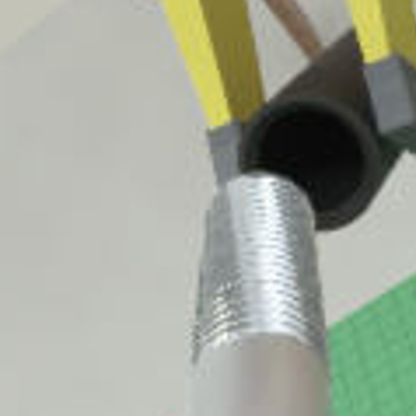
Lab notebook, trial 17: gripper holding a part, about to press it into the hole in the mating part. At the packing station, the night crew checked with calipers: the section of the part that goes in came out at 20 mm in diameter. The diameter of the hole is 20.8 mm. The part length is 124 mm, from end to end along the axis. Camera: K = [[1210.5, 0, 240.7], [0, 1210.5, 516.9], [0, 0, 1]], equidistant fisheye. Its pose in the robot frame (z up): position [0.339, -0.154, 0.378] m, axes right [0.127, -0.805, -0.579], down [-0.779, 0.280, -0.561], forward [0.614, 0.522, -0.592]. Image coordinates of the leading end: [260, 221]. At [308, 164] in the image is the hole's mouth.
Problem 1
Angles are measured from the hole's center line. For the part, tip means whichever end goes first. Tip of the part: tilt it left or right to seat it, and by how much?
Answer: Right by 17°
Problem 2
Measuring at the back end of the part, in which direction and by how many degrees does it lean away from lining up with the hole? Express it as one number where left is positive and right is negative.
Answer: -17°
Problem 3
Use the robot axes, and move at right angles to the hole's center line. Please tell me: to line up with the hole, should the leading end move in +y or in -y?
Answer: -y
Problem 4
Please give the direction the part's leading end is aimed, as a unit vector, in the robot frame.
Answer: [0.95, 0.25, -0.16]
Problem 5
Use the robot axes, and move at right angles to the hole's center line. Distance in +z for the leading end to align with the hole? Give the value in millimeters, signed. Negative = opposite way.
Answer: 3.1
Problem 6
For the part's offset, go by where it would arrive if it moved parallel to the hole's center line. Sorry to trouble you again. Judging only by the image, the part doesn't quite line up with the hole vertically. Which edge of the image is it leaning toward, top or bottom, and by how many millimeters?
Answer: Bottom, 7.0 mm
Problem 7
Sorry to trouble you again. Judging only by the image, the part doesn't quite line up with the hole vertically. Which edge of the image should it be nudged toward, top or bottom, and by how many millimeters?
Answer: Top, 7.0 mm
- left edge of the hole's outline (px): [254, 158]
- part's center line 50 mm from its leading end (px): [259, 350]
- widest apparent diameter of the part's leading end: 100 px
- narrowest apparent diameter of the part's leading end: 92 px
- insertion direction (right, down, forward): [0.31, -0.56, 0.77]
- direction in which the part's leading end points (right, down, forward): [0.01, -0.58, 0.81]
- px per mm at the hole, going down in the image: 5.0
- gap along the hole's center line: 13.8 mm
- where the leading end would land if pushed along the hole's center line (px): [281, 196]
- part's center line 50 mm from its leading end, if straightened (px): [159, 343]
